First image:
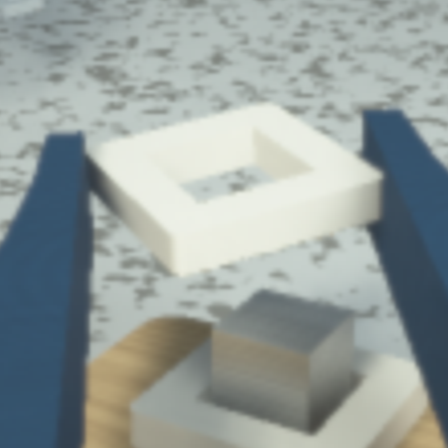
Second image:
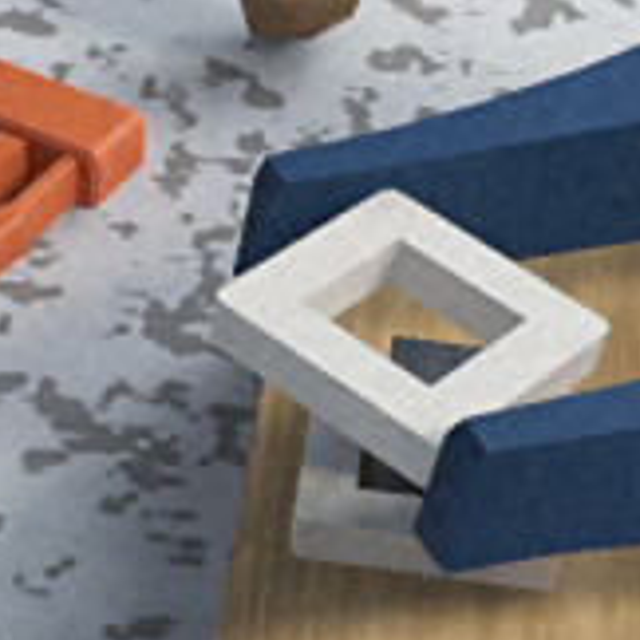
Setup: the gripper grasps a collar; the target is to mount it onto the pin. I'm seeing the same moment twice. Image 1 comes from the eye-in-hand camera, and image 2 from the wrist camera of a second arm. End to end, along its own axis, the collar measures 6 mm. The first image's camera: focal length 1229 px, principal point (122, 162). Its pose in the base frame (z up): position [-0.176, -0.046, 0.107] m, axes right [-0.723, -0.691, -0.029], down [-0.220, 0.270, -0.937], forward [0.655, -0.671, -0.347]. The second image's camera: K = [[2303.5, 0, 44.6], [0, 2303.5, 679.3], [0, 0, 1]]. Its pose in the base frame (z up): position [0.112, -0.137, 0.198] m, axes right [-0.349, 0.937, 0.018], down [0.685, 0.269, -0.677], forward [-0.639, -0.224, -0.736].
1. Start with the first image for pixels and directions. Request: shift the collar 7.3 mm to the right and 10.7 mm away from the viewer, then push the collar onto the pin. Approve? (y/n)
No. That move goes the wrong way. Swing the collar's rear end 2° to the right and 5° away from the viewer, pivoting on its leading end. Twist it 34° anticlockwise, as seen from its rear end. Move the collar 7.3 mm to the right and 10.7 mm toward the viewer. Then slide it straight on.
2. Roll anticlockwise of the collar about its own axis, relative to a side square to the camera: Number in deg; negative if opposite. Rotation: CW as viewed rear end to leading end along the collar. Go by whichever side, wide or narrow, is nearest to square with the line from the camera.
27
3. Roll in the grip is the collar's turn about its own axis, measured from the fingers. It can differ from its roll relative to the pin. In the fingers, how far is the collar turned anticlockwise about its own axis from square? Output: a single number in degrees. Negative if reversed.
24
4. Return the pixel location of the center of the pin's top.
(283, 319)
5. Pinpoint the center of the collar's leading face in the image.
(229, 201)
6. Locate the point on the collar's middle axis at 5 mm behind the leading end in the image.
(227, 168)
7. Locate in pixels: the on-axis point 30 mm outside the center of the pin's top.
(287, 98)
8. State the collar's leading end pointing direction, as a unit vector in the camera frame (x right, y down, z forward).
[0.08, 0.90, 0.42]
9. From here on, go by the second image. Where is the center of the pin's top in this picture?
(449, 381)
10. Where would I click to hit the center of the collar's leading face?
(401, 354)
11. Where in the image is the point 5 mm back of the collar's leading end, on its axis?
(412, 317)
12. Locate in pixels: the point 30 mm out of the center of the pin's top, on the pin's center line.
(492, 155)
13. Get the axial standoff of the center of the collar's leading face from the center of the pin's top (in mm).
12.1
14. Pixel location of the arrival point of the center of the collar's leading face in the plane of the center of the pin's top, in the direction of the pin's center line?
(386, 441)
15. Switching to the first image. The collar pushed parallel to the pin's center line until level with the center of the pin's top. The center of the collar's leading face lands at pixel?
(229, 282)
